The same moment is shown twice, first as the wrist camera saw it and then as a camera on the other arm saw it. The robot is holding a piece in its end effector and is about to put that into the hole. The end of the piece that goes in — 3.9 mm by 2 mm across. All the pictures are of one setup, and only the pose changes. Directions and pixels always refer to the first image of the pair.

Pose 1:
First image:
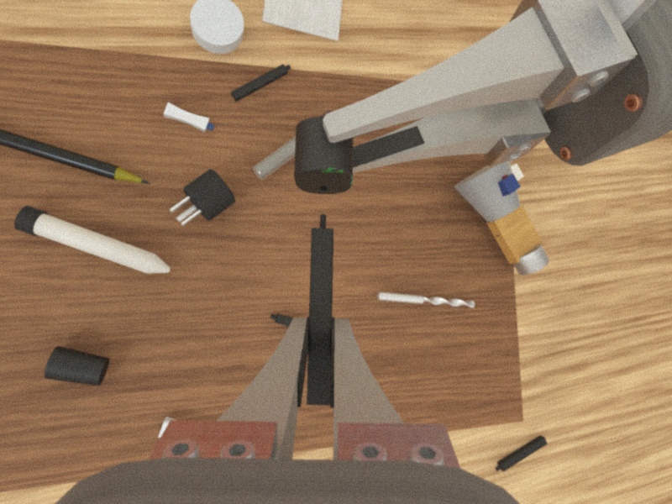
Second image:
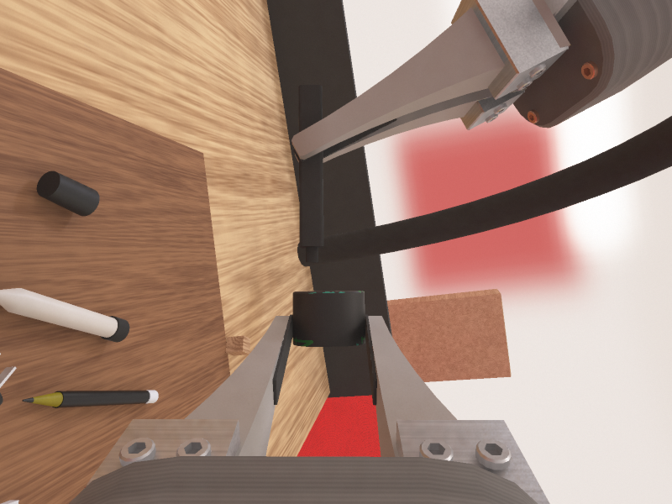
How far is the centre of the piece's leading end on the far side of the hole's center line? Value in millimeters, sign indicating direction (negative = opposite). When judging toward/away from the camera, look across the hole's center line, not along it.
0.0

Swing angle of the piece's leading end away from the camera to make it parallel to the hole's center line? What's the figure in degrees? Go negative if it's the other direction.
0

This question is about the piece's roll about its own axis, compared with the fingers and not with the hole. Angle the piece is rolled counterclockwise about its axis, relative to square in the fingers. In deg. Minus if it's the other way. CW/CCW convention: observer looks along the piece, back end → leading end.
0

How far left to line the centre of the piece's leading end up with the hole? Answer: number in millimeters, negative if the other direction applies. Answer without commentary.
0.0

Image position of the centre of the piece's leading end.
[323, 215]

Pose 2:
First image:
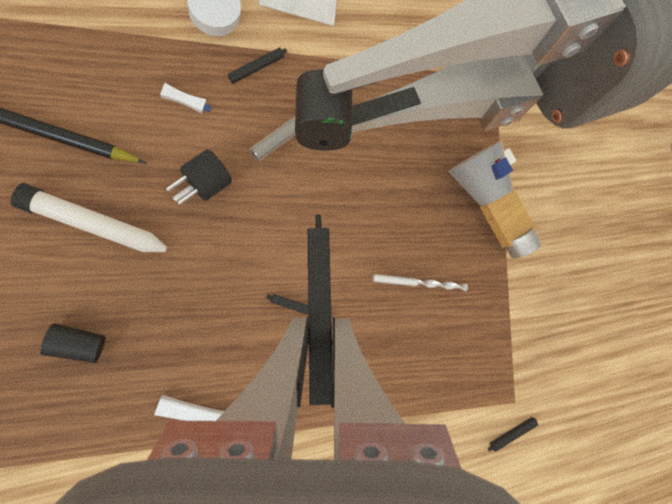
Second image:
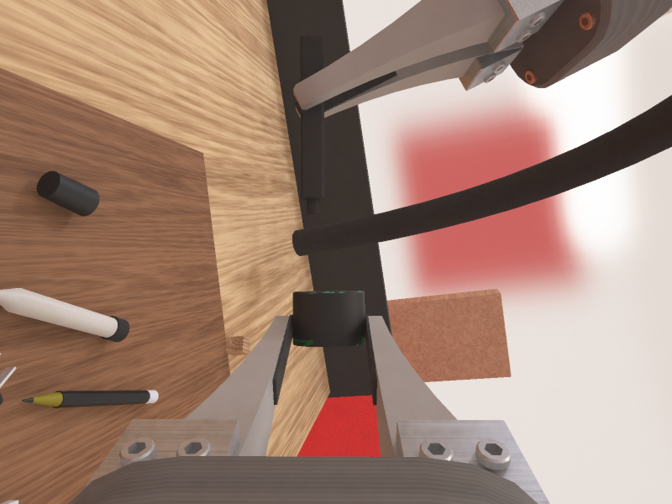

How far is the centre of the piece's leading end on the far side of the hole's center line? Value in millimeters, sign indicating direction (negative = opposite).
-0.2

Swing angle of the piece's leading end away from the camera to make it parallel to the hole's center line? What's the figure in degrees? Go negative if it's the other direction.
-1

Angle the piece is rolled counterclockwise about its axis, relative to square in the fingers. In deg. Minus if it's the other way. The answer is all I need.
0

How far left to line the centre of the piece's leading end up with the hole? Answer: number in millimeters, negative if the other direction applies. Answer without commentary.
-1.0

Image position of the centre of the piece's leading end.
[318, 215]

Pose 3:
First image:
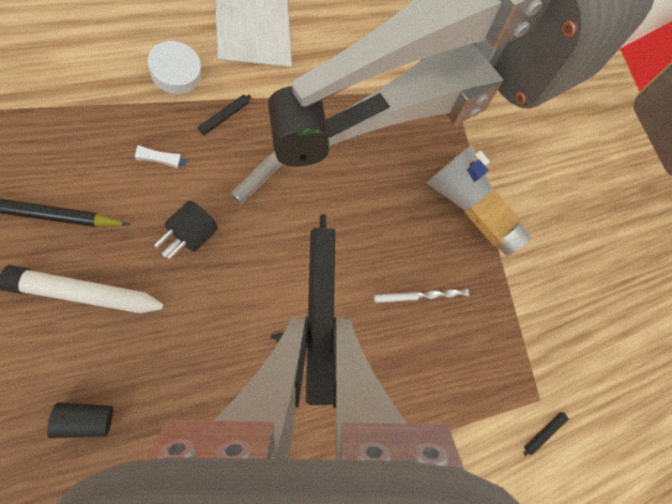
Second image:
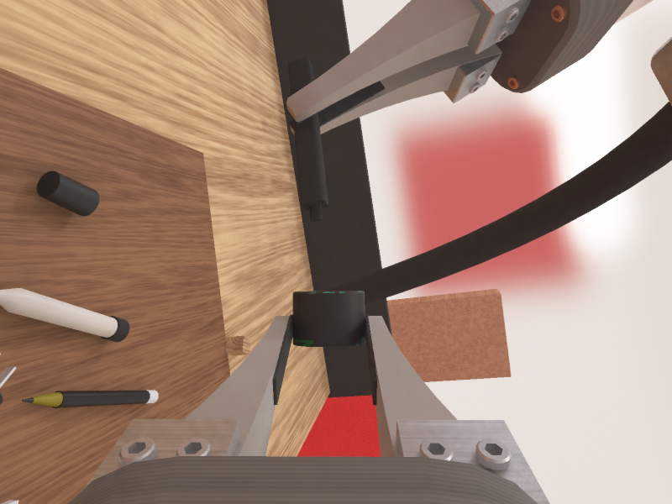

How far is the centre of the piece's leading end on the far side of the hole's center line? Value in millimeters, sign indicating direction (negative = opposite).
-1.6

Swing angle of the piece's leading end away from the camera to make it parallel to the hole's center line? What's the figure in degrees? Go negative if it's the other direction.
5

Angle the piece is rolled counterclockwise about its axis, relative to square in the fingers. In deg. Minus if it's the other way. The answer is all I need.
-15

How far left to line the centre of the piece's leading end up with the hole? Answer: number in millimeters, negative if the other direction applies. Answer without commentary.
3.3

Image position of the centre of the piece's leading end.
[323, 215]

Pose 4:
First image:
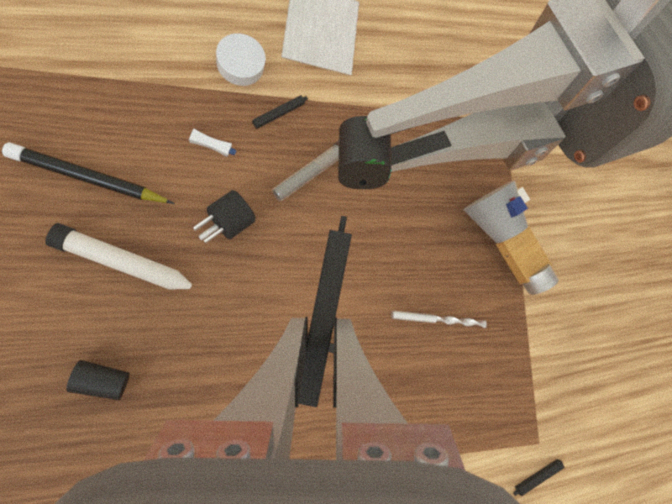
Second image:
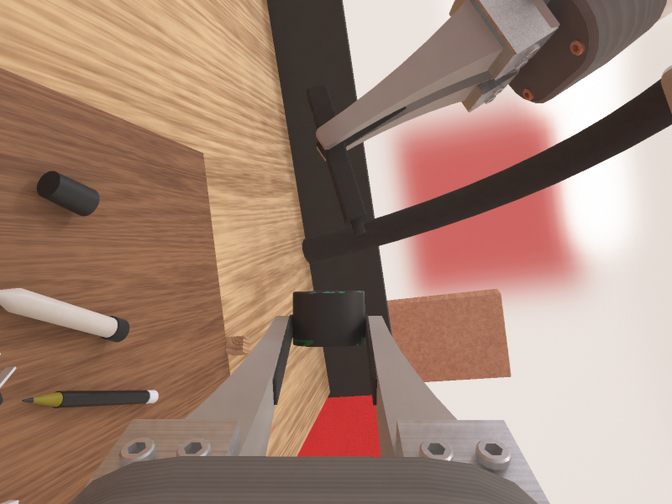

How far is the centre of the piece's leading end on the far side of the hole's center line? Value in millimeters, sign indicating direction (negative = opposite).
-16.3

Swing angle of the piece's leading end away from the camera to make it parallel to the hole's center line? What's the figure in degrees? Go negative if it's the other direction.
14

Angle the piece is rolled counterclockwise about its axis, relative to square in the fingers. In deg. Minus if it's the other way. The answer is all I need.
1

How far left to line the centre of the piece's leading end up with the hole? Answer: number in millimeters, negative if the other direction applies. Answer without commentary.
-6.1

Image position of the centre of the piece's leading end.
[344, 216]

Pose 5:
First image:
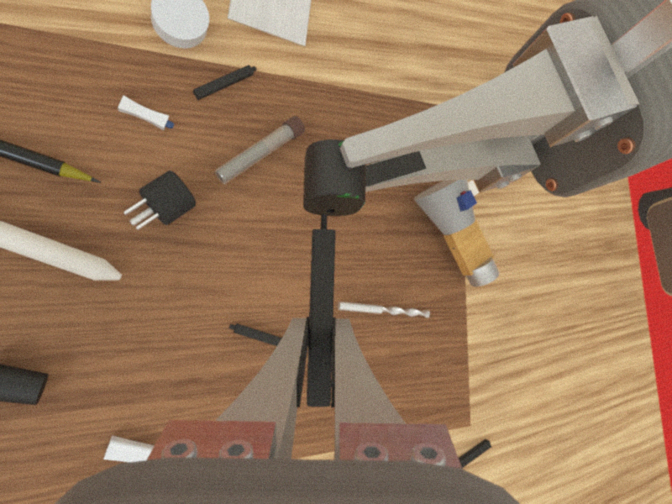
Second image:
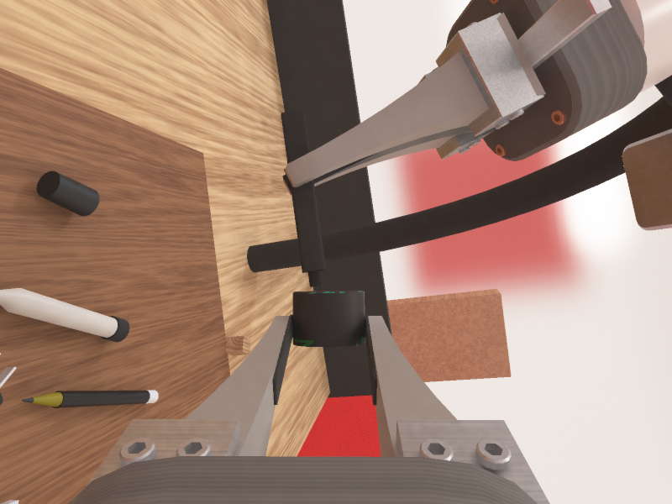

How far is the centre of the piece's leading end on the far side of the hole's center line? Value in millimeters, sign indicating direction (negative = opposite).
-1.4

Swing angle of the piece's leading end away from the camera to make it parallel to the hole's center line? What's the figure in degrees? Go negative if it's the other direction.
7

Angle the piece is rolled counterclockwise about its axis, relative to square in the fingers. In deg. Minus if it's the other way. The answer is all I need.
-6

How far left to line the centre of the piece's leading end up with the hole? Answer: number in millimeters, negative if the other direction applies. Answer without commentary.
-2.0

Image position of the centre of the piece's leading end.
[324, 214]
